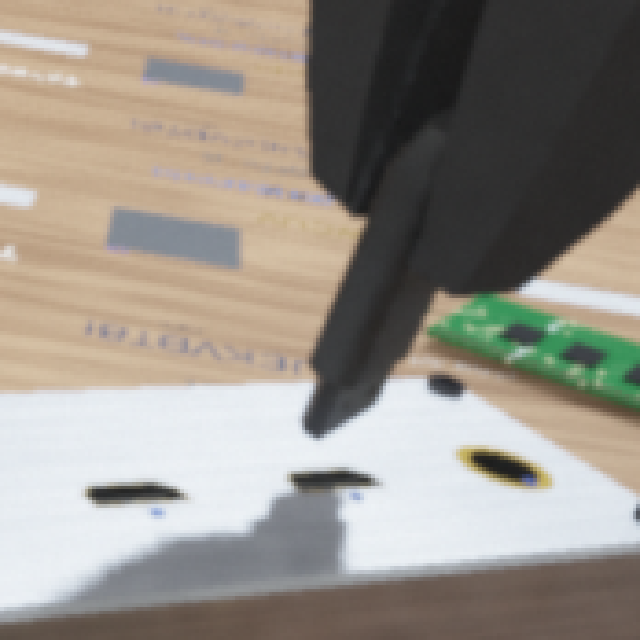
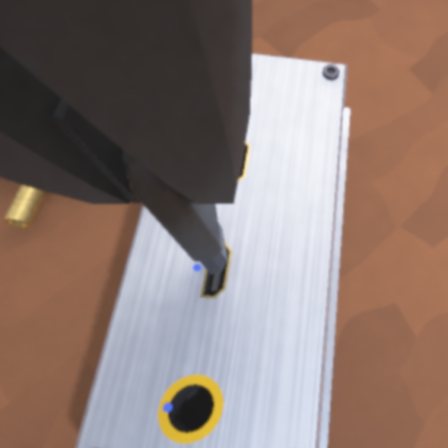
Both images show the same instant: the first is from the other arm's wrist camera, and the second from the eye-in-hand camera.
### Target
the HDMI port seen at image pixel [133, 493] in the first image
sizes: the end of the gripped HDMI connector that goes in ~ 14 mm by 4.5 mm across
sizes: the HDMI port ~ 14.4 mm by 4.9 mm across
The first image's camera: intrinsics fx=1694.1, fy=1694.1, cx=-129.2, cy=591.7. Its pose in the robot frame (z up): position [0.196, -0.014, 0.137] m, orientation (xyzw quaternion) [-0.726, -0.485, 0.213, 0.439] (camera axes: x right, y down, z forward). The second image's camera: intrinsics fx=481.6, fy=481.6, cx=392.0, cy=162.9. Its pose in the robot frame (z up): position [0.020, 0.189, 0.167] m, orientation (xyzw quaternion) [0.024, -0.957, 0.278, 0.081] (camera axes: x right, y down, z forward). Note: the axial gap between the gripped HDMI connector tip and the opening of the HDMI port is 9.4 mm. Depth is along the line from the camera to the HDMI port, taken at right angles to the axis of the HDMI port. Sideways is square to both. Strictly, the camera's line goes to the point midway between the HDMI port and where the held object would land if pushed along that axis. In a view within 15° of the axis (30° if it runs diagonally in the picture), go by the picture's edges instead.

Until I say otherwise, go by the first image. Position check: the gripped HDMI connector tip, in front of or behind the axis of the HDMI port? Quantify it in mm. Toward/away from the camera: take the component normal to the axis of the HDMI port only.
21.7 mm behind

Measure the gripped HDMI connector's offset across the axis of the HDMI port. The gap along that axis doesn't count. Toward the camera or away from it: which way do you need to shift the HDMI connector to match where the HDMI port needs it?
Toward

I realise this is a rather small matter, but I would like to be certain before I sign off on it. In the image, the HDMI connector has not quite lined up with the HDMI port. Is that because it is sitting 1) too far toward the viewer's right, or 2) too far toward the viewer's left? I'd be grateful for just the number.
1

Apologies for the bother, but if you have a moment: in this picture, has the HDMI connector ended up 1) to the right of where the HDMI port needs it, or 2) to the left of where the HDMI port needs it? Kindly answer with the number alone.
1

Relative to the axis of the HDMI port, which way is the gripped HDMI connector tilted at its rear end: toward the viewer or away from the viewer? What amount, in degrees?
14 deg toward

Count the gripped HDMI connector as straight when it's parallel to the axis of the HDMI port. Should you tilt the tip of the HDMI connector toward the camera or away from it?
toward

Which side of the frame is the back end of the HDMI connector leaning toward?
Right

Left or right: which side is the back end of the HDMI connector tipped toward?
Right

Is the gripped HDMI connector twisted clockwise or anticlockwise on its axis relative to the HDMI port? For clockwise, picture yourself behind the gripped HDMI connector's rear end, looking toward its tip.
anticlockwise

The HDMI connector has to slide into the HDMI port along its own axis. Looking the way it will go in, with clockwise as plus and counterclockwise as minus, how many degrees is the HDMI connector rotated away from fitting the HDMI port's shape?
-19°
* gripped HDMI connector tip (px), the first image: [333, 415]
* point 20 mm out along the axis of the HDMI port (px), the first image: [175, 348]
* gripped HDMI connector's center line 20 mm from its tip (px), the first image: [388, 290]
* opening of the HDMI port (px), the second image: [237, 160]
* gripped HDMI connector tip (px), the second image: [216, 247]
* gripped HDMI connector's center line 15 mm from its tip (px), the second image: [194, 218]
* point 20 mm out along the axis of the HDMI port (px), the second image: [229, 124]
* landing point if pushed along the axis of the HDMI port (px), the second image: [222, 258]
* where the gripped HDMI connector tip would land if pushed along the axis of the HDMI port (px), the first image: [311, 478]

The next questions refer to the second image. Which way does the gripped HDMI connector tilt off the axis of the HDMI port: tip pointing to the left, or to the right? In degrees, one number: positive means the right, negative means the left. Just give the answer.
8

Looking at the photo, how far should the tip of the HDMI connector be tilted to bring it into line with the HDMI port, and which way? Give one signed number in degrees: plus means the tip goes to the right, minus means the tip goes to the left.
-8°
